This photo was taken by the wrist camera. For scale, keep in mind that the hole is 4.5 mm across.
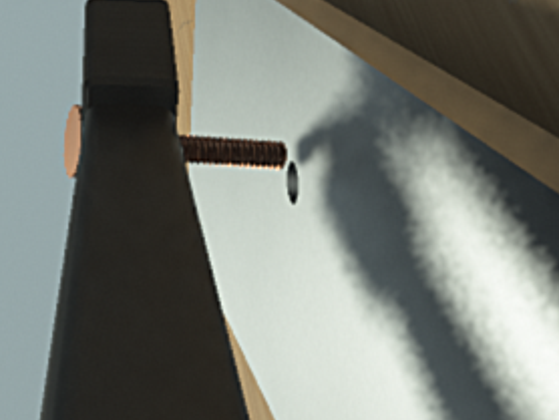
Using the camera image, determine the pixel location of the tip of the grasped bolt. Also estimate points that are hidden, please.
(282, 155)
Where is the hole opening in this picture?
(292, 182)
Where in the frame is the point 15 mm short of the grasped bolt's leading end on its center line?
(140, 145)
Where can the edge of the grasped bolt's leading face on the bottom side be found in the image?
(281, 170)
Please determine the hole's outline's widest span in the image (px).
44
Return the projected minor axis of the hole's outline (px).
12
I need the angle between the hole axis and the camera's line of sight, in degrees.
74
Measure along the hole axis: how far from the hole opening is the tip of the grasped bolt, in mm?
1.4 mm
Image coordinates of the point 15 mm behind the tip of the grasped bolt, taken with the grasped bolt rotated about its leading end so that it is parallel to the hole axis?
(135, 156)
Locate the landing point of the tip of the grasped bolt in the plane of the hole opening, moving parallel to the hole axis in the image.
(295, 155)
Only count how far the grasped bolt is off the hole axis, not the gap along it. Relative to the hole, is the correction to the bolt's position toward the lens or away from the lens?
Away from the lens
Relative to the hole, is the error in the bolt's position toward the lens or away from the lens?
Toward the lens
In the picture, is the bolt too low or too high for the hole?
It's too high in the picture.
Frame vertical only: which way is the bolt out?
Toward the top
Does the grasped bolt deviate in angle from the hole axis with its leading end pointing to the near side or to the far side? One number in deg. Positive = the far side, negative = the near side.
8
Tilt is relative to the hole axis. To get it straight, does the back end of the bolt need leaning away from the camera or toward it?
Away from the camera
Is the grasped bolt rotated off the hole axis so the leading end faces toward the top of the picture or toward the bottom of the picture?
down
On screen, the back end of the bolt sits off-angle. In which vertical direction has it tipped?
Up
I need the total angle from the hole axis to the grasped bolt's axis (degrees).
9
